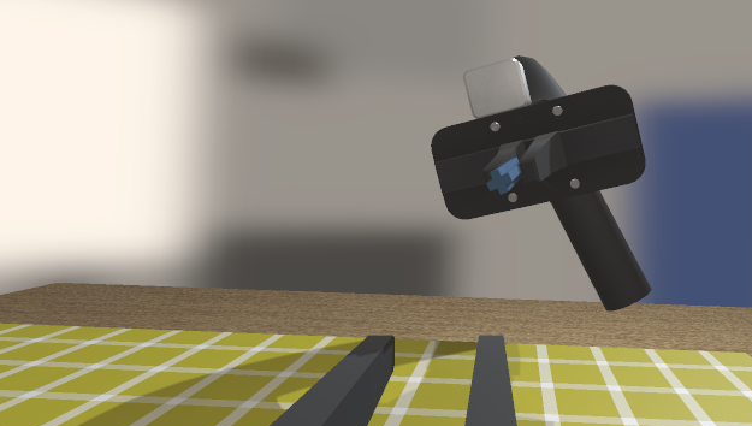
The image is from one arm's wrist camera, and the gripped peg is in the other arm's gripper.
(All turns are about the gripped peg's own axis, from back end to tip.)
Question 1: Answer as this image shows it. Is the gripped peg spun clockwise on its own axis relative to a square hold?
no
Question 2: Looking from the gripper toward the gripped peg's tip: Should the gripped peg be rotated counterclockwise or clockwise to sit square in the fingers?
counterclockwise
